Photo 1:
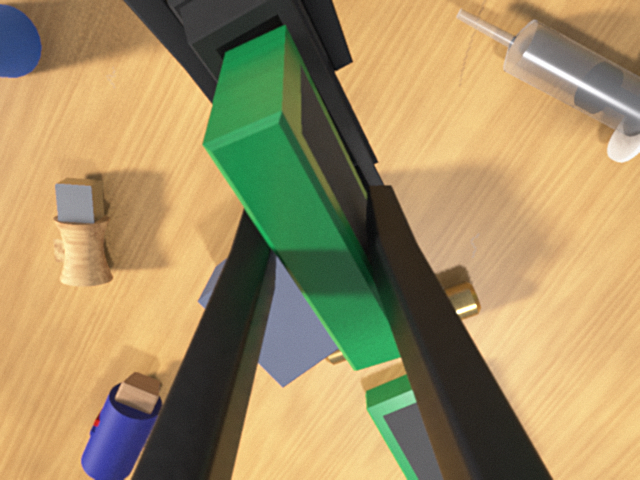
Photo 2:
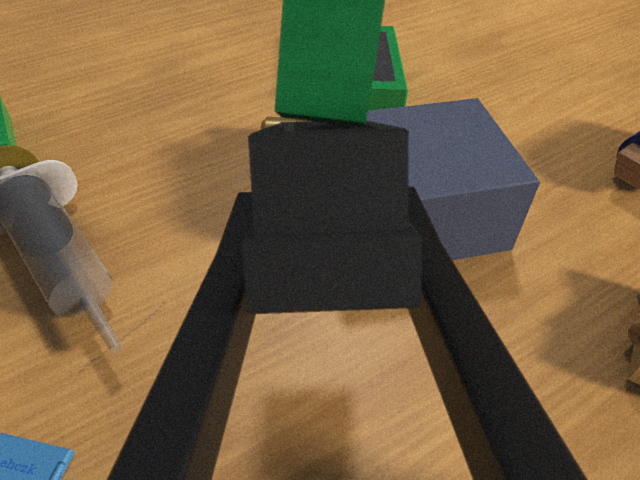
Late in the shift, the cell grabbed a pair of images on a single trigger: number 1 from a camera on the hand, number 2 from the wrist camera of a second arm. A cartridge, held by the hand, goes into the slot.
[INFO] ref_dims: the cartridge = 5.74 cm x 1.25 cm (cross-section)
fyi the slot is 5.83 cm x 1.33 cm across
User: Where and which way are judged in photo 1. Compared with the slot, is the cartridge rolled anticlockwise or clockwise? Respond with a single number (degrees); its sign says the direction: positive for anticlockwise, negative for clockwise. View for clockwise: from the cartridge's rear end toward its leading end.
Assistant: -1
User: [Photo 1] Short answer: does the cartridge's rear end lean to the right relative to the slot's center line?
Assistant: No
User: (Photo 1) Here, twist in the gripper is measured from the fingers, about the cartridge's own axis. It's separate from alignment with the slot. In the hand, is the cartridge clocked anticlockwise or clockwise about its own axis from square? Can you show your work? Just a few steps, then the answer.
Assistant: Across its leading end, its midline runs from x=296, y=166 to x=340, y=148
Square in the fingers, that would run from x=294, y=158 to x=342, y=156
So it's rolled about 23° anticlockwise
Final answer: Anticlockwise
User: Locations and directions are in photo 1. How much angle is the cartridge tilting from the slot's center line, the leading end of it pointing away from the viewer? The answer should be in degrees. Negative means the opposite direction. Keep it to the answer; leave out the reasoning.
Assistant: 14
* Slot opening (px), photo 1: x=308, y=134
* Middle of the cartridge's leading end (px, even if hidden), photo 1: x=318, y=157
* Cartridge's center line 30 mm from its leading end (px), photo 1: x=323, y=246
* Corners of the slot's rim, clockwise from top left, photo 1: x=215, y=49, x=277, y=13, x=374, y=193, x=329, y=216
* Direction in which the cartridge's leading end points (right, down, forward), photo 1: [-0.05, -0.63, 0.77]
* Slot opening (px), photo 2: x=324, y=124
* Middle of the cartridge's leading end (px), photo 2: x=322, y=78
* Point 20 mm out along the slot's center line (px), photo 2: x=320, y=8
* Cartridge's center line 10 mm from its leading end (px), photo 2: x=329, y=20
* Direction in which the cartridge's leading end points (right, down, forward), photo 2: [-0.12, 0.88, 0.47]
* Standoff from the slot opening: 8.2 mm
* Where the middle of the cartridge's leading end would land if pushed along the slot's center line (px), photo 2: x=324, y=124
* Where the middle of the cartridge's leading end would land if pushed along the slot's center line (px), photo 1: x=308, y=134
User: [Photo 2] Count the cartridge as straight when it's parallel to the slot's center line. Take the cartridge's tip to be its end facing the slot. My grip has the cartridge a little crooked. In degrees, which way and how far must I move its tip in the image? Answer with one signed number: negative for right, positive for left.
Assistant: -9°
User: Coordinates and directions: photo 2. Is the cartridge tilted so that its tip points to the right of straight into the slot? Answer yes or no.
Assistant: no
